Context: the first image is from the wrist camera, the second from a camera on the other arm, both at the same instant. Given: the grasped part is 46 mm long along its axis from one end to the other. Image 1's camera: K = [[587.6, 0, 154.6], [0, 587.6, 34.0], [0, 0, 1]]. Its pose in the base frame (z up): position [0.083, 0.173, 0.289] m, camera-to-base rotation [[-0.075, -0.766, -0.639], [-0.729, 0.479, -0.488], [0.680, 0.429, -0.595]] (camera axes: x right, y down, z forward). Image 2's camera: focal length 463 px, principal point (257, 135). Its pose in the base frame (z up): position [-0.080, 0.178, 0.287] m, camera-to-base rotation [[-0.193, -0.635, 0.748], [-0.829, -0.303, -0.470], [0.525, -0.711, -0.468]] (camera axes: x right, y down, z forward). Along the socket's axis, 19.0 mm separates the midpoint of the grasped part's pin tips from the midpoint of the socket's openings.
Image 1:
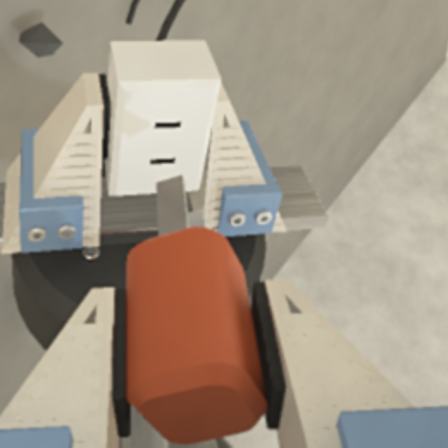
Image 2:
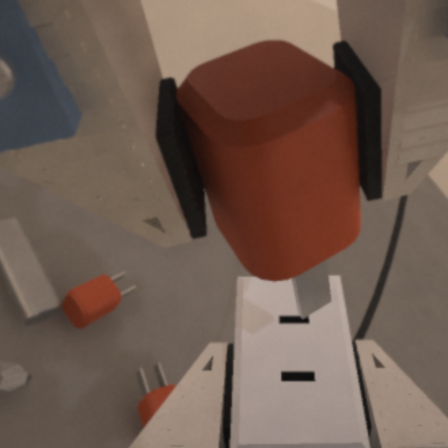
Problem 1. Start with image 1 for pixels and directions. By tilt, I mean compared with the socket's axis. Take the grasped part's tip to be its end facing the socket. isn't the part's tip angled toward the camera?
no
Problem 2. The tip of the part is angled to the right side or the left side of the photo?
It is angled to the right side.
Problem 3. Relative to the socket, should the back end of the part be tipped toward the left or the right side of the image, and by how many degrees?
Toward the right side, 8 degrees
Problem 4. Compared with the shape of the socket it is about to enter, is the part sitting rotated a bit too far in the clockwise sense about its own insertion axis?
No
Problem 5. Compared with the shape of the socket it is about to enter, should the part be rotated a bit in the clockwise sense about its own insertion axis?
Yes
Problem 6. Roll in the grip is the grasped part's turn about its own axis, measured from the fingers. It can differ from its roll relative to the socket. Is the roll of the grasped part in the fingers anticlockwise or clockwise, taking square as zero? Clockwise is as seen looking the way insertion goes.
Anticlockwise
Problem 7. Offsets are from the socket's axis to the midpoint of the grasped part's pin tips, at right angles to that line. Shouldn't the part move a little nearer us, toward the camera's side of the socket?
No
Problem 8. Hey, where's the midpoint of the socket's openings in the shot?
(165, 143)
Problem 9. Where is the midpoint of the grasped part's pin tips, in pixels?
(180, 196)
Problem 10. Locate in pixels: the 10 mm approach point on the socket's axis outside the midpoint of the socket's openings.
(172, 172)
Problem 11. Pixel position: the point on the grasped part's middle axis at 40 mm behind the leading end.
(196, 377)
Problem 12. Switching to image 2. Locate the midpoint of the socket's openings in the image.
(295, 346)
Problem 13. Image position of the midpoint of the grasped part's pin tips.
(296, 284)
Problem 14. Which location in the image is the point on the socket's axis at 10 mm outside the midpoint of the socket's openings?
(296, 319)
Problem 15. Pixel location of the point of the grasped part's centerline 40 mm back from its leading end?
(265, 112)
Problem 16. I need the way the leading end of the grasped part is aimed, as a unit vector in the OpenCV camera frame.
[0.16, 0.80, 0.58]
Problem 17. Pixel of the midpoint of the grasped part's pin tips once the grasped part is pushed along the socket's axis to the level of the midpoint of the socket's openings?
(294, 339)
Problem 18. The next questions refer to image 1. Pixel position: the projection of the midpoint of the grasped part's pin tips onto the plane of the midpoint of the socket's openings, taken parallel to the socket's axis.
(165, 139)
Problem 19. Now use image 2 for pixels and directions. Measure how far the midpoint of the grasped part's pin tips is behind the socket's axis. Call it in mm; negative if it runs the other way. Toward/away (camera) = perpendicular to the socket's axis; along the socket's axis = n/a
1.6
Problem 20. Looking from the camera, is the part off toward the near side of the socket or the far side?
Far side
